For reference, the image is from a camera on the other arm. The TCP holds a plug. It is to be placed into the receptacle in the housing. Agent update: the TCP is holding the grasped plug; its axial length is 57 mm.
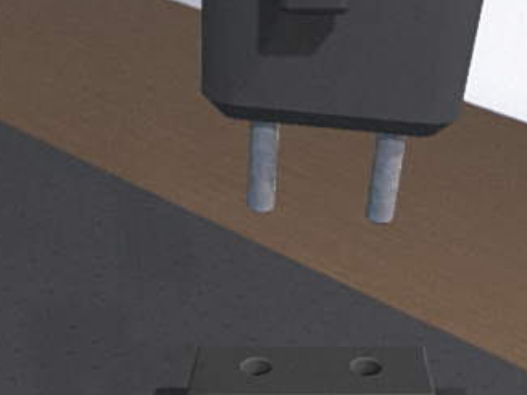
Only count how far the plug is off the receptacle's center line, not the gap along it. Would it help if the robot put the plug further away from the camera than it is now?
No
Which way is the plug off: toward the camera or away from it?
Away from the camera, 5.2 mm.
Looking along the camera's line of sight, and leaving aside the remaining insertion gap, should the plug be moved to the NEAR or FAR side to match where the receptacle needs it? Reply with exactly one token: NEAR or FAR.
NEAR
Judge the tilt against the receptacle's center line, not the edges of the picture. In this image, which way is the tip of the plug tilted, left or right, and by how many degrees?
Left, 5 degrees
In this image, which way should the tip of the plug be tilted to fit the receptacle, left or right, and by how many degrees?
Right, 5 degrees
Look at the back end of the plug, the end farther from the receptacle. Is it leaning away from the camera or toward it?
Toward it
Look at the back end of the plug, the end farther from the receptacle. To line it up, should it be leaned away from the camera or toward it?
Away
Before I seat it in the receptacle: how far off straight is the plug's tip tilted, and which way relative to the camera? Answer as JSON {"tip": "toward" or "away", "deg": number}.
{"tip": "away", "deg": 3}
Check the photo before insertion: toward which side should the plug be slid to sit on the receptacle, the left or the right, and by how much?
The left, 1.2 mm
